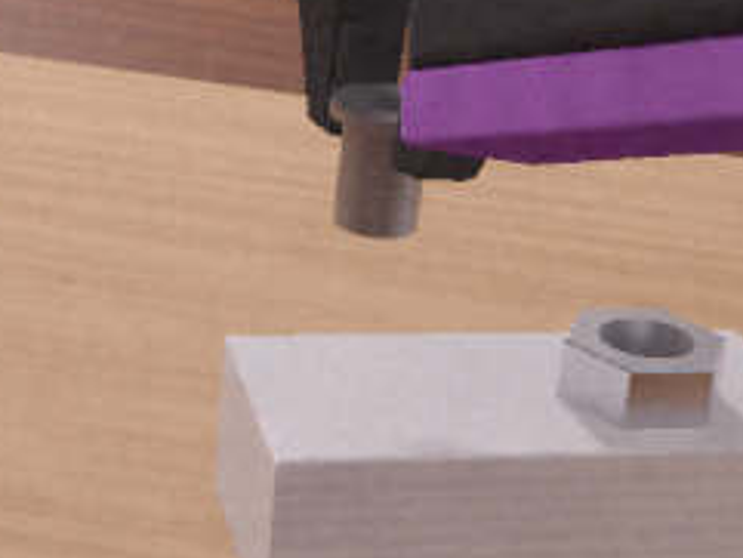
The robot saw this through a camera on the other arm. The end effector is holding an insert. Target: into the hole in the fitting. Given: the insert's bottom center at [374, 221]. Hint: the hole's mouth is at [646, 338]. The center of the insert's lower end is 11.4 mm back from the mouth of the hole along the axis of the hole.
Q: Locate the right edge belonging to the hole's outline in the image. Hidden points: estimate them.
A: [695, 344]
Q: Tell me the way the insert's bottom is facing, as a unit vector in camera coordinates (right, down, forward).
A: [-0.12, 0.89, 0.44]
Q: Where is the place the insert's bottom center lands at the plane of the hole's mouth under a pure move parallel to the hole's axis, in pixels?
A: [367, 295]
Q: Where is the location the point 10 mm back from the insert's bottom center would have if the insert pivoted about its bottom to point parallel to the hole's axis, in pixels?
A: [381, 154]
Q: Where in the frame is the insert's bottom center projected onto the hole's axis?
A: [658, 263]
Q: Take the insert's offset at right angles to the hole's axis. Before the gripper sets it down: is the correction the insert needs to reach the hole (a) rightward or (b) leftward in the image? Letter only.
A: a
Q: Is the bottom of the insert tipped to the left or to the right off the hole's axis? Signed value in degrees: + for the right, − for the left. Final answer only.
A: -2
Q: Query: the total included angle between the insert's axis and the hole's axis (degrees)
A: 3°
